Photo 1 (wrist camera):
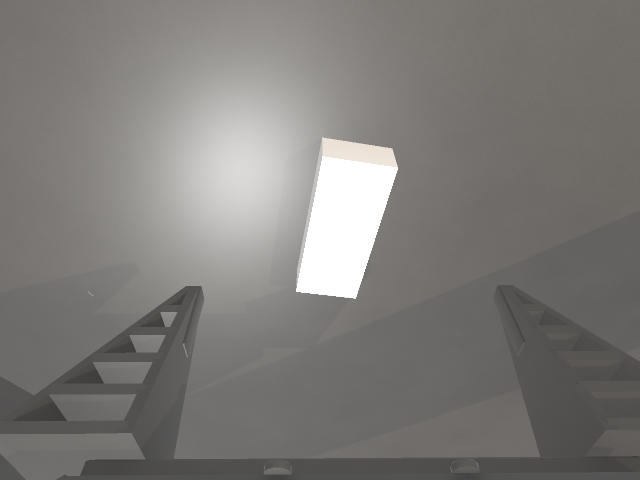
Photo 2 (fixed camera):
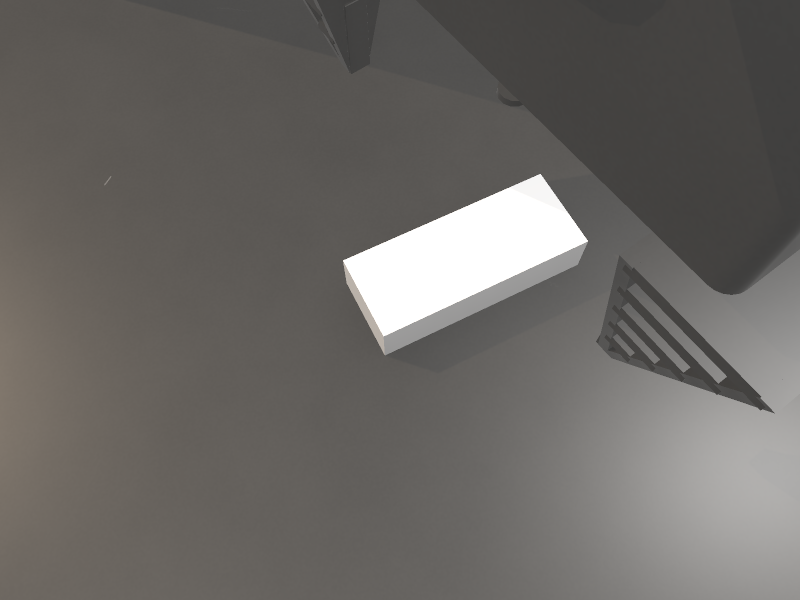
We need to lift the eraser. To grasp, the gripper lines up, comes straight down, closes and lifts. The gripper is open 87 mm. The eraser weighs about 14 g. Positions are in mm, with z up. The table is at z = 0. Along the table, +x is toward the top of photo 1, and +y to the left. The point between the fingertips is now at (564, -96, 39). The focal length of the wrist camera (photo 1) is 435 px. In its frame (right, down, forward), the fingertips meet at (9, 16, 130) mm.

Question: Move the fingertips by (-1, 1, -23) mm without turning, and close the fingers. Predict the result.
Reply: The fingers miss it, and close on air.

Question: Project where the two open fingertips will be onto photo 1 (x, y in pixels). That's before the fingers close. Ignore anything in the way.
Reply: (213, 246) and (468, 246)

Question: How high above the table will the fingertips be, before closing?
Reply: 16 mm

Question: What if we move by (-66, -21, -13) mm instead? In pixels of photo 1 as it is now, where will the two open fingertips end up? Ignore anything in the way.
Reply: (286, 380) and (494, 379)
